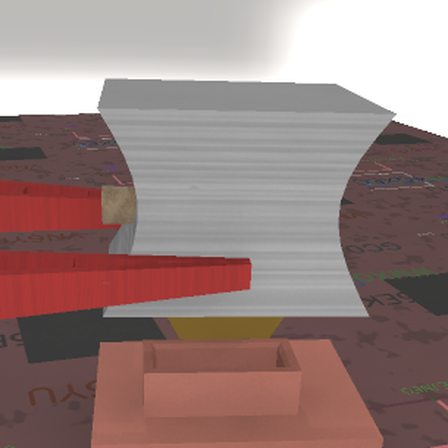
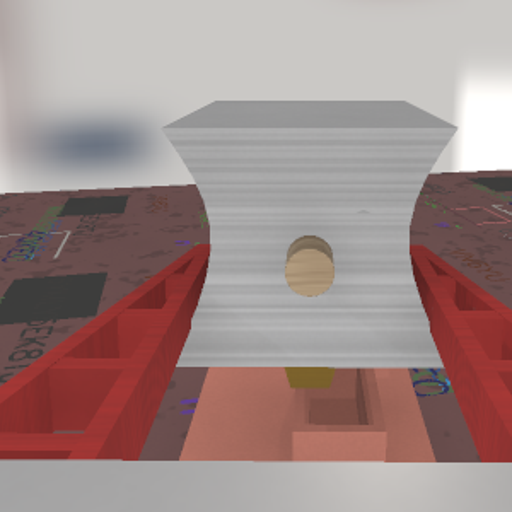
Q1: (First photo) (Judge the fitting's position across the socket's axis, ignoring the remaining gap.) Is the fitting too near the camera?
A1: No
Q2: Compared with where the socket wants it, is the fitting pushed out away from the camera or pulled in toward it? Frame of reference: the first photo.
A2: Pushed out
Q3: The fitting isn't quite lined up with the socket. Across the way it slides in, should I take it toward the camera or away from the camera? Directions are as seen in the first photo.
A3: toward
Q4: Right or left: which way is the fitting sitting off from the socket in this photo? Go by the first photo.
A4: right
